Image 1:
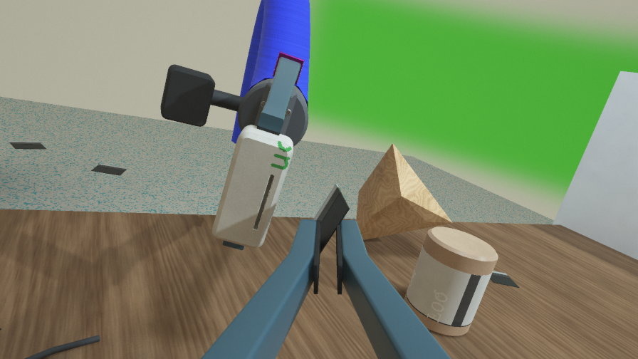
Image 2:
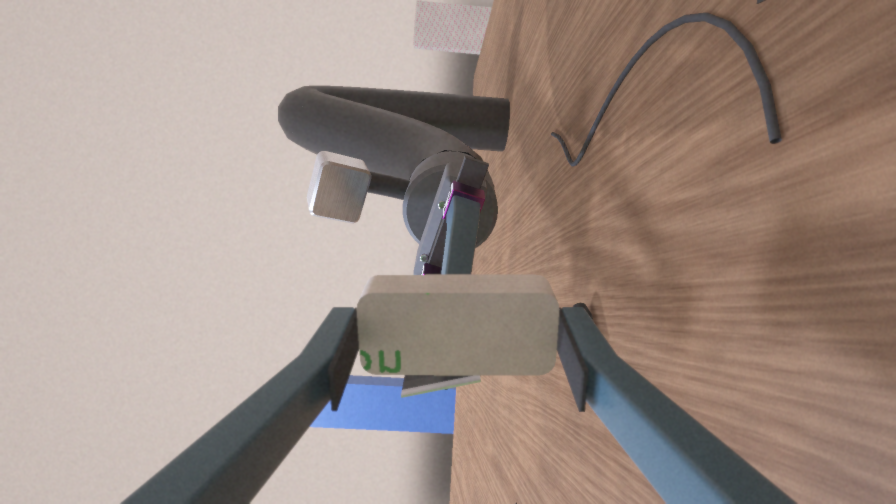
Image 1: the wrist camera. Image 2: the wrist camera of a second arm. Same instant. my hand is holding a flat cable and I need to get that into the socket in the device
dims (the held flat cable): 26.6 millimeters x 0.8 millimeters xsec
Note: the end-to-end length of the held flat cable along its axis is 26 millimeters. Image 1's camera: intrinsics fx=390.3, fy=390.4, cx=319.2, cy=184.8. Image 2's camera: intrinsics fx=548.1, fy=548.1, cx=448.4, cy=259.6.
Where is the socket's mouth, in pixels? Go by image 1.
[263, 202]

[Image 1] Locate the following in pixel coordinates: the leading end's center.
[320, 209]

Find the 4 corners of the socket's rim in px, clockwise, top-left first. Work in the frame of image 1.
[270, 174], [274, 175], [256, 229], [253, 228]

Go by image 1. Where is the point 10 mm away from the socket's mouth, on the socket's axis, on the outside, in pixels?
[261, 212]

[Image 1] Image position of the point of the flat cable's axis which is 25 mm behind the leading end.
[330, 236]

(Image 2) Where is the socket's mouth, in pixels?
[464, 330]

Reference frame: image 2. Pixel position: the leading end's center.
[440, 388]

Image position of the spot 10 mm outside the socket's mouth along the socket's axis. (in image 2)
[463, 316]

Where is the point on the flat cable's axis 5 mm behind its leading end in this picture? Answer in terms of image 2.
[441, 381]

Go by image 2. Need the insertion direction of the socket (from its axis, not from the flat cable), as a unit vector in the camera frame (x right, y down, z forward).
[-0.01, 0.32, -0.95]

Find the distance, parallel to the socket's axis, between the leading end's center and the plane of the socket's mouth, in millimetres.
6.4 mm

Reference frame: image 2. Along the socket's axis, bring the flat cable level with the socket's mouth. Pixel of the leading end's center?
[440, 400]

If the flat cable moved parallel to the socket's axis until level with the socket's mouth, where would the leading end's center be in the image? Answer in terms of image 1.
[319, 203]

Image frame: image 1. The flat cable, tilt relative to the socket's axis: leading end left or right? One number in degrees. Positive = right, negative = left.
-5

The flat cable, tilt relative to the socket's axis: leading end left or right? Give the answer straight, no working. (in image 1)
Left

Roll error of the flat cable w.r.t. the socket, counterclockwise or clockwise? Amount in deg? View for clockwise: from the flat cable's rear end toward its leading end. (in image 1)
Clockwise, 12°

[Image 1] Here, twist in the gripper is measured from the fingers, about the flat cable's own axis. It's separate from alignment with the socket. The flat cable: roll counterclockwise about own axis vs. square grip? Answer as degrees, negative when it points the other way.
-31

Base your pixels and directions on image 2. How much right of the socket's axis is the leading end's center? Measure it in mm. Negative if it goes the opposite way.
-7.0
